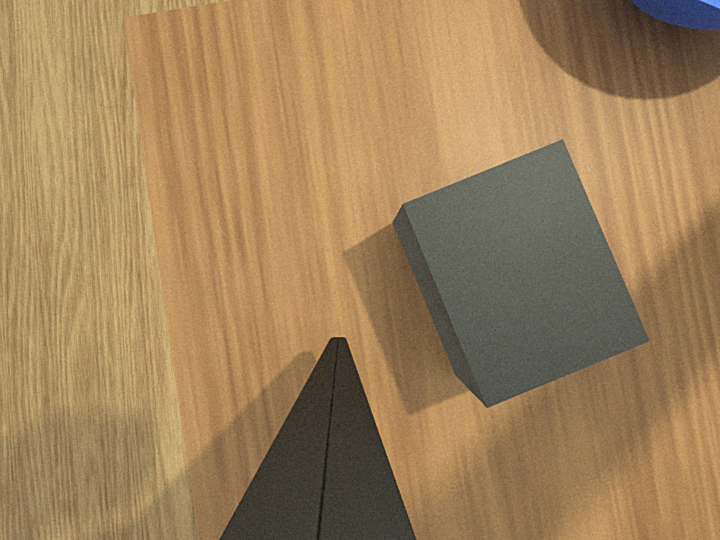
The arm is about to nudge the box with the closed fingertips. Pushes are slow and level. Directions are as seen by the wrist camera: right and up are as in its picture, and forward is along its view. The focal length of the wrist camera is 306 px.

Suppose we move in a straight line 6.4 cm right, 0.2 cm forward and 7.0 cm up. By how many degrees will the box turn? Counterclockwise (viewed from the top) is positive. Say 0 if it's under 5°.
-39

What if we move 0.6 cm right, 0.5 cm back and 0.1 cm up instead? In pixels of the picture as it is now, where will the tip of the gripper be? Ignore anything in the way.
(352, 342)
